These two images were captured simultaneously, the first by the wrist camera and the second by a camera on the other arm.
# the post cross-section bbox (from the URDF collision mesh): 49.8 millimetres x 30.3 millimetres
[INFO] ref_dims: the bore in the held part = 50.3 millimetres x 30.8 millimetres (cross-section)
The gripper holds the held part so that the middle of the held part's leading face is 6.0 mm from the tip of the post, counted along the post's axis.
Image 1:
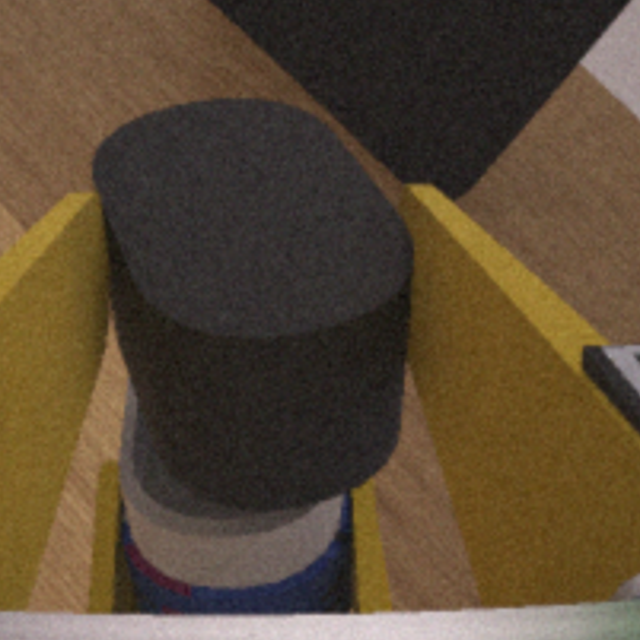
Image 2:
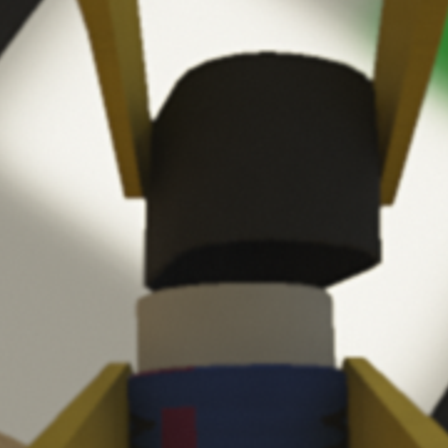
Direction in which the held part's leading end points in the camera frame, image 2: [-0.02, 1.00, -0.05]

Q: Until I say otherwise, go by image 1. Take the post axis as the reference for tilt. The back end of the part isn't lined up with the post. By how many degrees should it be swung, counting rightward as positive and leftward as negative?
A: -2°

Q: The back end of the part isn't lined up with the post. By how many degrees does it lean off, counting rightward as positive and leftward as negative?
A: +2°
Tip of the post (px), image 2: (235, 312)

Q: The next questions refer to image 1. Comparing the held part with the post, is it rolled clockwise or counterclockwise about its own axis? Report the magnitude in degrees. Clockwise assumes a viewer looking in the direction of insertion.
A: 18 degrees counterclockwise
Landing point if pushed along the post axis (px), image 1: (253, 399)
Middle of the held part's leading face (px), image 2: (254, 276)
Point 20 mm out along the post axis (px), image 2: (231, 196)
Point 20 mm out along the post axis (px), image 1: (217, 291)
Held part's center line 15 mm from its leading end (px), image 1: (247, 284)
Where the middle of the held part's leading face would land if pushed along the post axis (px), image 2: (256, 311)

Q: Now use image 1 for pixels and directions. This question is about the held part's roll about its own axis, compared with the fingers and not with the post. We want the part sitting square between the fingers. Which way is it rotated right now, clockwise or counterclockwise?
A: Right now it's rotated counterclockwise, by 18°.

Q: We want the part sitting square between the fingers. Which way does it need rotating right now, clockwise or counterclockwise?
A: It needs rotating clockwise, by 18°.
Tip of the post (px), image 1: (229, 400)
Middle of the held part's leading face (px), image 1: (250, 368)

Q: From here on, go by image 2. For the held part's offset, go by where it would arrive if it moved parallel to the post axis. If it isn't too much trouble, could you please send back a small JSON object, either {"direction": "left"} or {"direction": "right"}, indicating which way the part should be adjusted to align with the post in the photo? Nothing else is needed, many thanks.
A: {"direction": "left"}

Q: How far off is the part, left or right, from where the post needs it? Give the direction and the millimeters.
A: 3.4 mm right
